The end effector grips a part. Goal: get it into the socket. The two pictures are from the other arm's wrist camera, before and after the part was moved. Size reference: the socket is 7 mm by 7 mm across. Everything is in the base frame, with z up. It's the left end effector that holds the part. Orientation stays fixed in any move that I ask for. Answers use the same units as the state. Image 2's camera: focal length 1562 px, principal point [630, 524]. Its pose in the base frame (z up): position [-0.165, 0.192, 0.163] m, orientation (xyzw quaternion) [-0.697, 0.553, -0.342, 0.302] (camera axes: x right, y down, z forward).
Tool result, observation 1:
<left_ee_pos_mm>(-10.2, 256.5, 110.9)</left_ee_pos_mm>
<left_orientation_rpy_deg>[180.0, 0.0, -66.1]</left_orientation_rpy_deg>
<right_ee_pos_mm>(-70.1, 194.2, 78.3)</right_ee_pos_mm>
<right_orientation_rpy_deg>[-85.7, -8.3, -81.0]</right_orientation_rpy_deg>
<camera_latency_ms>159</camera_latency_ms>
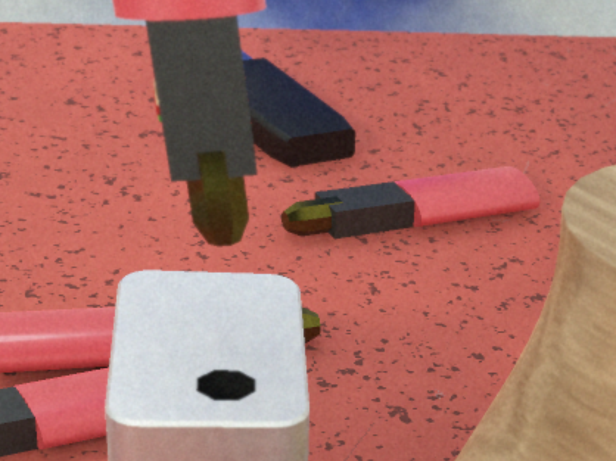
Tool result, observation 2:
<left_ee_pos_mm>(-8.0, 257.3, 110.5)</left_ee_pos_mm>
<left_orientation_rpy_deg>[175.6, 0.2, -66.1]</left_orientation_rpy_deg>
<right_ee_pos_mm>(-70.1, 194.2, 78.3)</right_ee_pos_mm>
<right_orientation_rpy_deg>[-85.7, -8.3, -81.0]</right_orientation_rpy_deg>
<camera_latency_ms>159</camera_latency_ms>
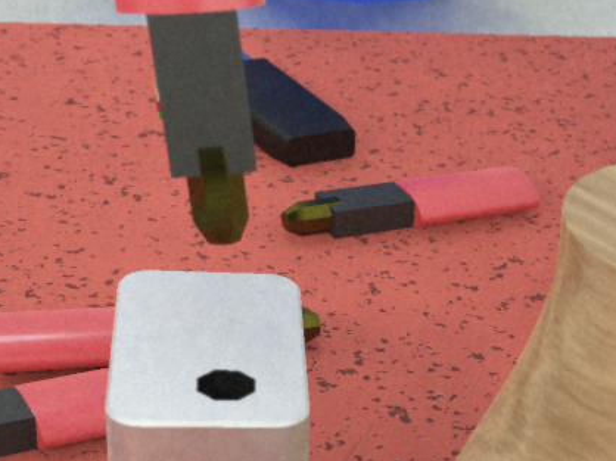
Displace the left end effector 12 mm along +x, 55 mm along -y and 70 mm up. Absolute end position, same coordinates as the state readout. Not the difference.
(4.0, 202.3, 180.5)
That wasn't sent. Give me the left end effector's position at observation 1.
(-10.2, 256.5, 110.9)
